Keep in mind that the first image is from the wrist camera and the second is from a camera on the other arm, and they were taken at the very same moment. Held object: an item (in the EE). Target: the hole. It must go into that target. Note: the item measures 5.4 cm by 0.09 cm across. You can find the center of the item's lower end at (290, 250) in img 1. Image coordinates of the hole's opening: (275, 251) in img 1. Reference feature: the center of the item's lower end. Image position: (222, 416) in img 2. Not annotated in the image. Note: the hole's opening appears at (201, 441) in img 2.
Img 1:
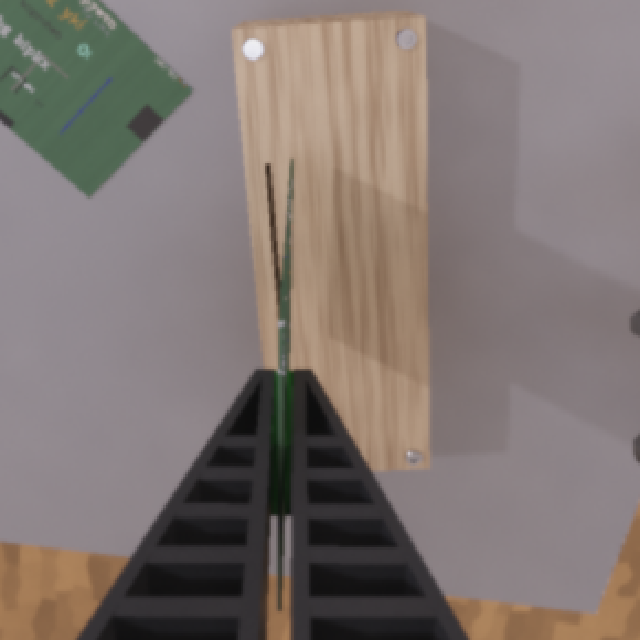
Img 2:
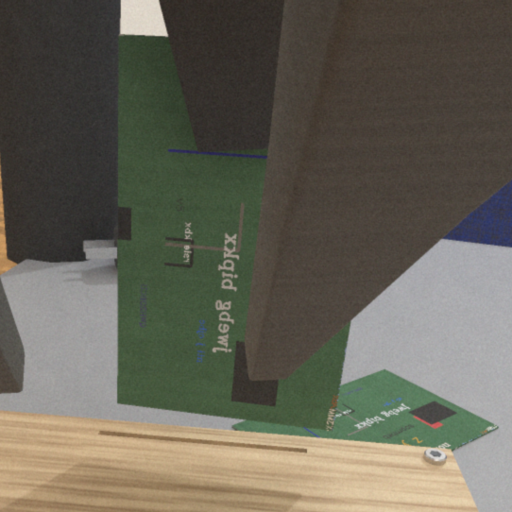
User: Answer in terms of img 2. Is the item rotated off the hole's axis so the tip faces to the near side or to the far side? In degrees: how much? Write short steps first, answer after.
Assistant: Tip at (222, 416)
50 mm back along its center line: (238, 220)
If it were straight, that would be at (238, 220)
The difference has a component of 0.0 px to the near side
At about 1.27 px/mm, that's 0.0 / 1.27 = 0.0 mm
Its back end leans asin(0.0 / 50) = 0° that way
=> 0 degrees
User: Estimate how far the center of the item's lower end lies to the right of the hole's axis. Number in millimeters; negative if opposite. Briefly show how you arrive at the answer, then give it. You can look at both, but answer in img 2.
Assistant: Tip at (222, 416), hole at (201, 441)
Gap along the axis ≈ 11.4 mm
Pushed straight in, it lands at (219, 454)
Its miss has a component of 18.8 px right
Scale that way ≈ 3.85 px/mm
Offset = 18.8 / 3.85 = 4.9 mm
=> 4.9
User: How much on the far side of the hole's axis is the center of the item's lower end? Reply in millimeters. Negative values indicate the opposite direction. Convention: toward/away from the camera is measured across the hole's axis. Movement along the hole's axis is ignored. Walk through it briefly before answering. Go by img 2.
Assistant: Img 2: tip at (222, 416), hole at (201, 441)
Img 1: tip at (290, 250), hole at (275, 251)
Let g be the gap along the axis, d the offset away from img 2's camera, and s the offset to the right in img 2
s ≈ 4.9 mm
In img 2 it looks 6.6 mm out along the axis: 0.83 g + 0.55 d - 0.01 s = 6.6
In img 1 it looks 4.3 mm across the axis (right is positive): -0.98 d - 0.18 s = 4.3
Solving: g = 11.5 mm, d = -5.3 mm
=> -5.3
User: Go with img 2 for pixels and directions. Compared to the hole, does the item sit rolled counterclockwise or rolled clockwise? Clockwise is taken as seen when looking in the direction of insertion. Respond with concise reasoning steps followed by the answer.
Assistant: Across its tip, its midline runs from (122, 403) to (326, 429)
Matched to the hole, that would run from (121, 407) to (326, 425)
So it's rolled about 5° clockwise
=> clockwise
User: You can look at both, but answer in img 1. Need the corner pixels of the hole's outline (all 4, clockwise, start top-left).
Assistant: (264, 165), (271, 164), (285, 331), (278, 331)
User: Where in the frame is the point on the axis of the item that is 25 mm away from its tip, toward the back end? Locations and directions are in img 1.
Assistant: (288, 292)
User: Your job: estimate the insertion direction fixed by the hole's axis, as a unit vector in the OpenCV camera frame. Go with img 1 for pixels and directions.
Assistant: [-0.01, -0.29, 0.96]
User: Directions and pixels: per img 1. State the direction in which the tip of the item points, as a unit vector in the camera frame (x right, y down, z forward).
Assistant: [-0.01, -0.29, 0.96]
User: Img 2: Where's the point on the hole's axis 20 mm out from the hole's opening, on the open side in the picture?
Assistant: (206, 374)
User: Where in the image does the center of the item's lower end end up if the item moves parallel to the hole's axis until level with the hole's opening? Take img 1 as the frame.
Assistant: (291, 235)
